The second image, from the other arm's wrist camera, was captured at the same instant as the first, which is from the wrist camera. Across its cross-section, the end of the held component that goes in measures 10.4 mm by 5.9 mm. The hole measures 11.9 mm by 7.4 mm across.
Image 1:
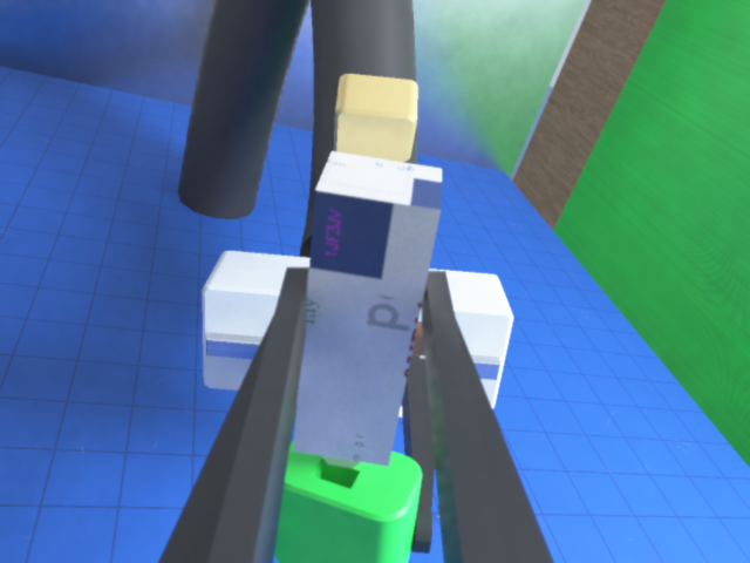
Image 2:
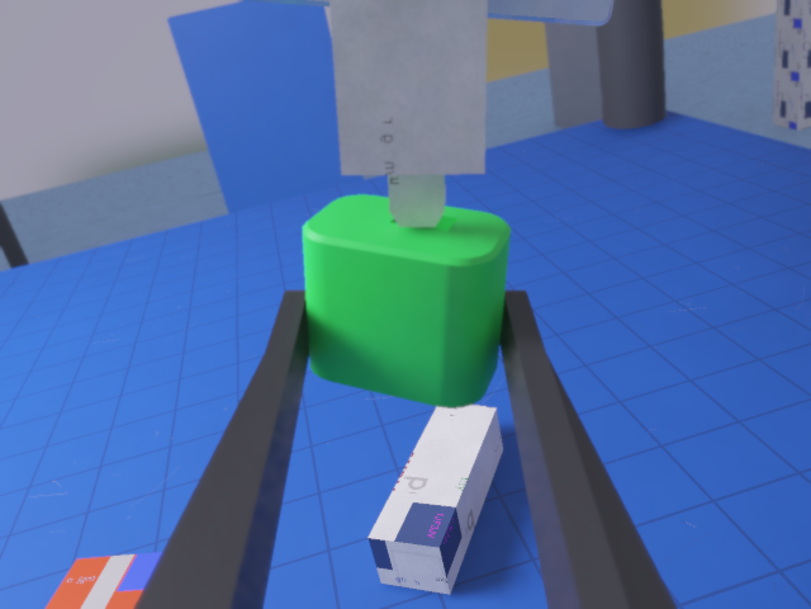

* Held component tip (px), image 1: [341, 460]
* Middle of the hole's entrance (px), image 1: [336, 473]
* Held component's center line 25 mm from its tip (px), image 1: [351, 395]
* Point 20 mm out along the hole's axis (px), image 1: [339, 417]
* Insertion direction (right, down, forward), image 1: [-0.08, 0.88, 0.48]
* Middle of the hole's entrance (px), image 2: [424, 220]
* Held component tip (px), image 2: [418, 223]
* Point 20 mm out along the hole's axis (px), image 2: [427, 120]
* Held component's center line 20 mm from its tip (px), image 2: [415, 118]
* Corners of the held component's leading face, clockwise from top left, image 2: [401, 220], [436, 220], [435, 226], [399, 226]
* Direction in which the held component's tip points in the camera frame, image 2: [0.03, 0.91, 0.42]
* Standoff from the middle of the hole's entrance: 0.9 mm
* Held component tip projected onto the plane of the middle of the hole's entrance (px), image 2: [418, 227]
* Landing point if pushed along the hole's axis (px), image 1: [341, 463]
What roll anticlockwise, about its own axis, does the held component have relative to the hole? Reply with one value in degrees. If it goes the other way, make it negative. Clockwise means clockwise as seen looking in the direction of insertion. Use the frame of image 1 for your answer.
15
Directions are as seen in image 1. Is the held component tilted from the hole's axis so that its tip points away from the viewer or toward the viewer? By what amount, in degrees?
4 degrees away
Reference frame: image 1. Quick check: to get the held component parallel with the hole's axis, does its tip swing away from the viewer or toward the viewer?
Toward
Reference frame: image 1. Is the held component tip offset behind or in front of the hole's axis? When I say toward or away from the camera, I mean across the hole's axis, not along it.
Behind
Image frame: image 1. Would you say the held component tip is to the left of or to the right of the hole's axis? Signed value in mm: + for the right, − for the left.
1.3
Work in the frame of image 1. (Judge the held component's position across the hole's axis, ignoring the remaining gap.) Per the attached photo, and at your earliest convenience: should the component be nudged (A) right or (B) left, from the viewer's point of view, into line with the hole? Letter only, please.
B
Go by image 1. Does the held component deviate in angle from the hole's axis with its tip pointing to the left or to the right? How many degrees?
3 degrees left
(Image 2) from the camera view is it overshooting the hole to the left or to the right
to the left
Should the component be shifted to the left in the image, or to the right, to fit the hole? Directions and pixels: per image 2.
It should be shifted to the right.
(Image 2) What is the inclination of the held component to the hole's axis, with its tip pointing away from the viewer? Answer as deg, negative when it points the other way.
-4
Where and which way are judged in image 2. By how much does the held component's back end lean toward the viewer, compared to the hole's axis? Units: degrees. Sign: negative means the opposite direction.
-4
